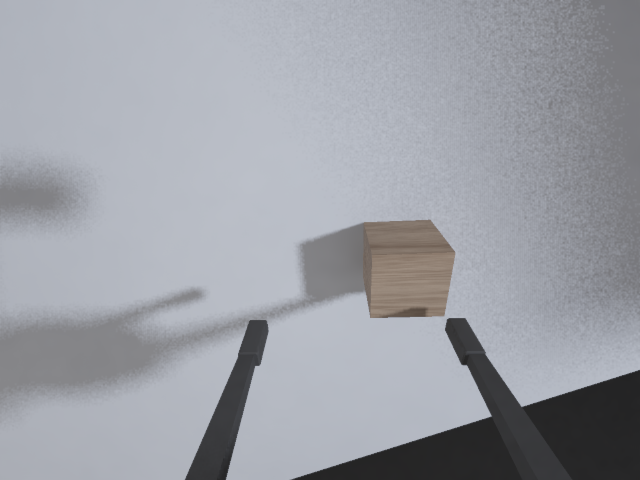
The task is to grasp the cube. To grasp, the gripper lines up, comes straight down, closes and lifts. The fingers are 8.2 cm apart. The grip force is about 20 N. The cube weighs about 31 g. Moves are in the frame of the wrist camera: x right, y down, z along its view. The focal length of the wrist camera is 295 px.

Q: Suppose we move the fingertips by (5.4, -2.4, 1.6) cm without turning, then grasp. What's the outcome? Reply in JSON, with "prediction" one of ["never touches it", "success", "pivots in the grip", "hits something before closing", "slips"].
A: {"prediction": "hits something before closing"}

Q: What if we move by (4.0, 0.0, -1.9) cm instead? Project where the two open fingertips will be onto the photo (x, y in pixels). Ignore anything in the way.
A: (359, 339) and (568, 337)
